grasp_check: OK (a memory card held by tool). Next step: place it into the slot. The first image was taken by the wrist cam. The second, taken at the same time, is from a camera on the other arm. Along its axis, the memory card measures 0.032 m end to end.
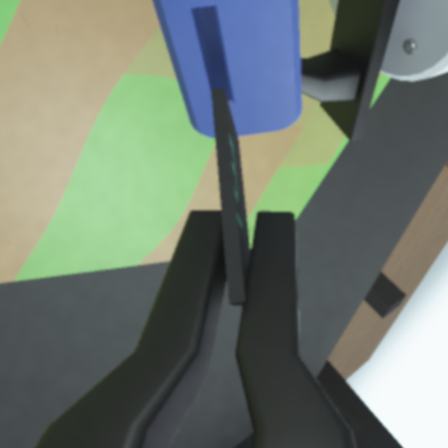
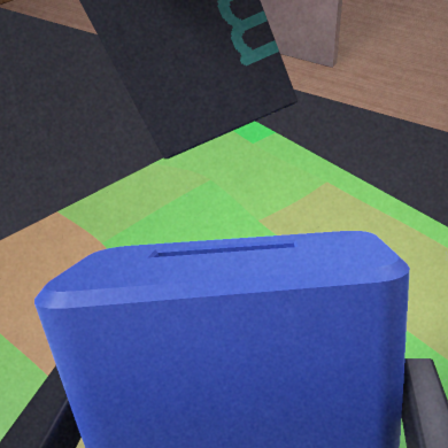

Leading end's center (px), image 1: (226, 117)
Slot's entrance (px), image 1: (213, 60)
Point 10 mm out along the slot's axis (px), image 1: (215, 93)
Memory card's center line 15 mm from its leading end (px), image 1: (234, 198)
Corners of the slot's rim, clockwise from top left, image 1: (190, 9), (214, 7), (232, 102), (213, 104)
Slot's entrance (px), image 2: (225, 248)
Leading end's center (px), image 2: (231, 131)
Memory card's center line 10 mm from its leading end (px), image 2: (202, 67)
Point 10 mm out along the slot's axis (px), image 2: (218, 195)
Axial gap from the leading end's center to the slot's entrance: 21 mm
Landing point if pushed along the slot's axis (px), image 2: (245, 249)
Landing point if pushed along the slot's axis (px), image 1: (220, 45)

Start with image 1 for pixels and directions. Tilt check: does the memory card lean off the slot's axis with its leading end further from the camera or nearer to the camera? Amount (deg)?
Nearer, 19°

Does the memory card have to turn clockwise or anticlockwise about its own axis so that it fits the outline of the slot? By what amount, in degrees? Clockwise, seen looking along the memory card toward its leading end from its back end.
0°

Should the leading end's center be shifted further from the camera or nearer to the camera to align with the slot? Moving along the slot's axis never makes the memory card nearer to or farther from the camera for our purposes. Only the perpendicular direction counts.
Further

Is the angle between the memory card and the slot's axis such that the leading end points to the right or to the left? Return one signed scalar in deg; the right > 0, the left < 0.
-1

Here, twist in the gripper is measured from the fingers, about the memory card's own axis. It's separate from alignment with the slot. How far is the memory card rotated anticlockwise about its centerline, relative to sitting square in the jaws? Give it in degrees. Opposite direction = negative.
-5

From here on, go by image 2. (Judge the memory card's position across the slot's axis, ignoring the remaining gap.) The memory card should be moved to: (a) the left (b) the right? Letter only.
a

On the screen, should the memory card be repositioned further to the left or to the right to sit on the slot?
It should be repositioned further to the left.
